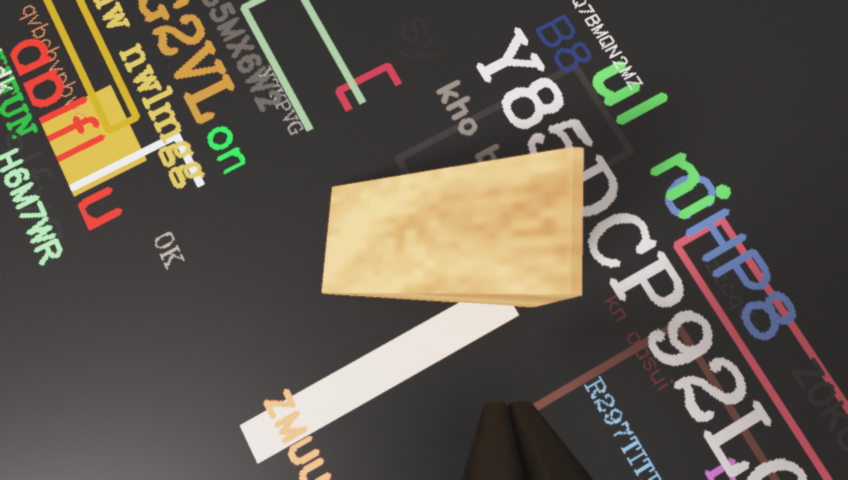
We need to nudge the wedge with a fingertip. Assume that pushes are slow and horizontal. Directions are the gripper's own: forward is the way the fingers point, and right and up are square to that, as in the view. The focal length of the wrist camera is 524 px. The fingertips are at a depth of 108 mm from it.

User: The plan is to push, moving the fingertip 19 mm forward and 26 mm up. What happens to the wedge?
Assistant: It slides, and turns counterclockwise by about 10° (seen from above).

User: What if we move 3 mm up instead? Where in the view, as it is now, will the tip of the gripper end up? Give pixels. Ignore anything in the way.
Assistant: [507, 404]

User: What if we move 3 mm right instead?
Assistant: [521, 414]
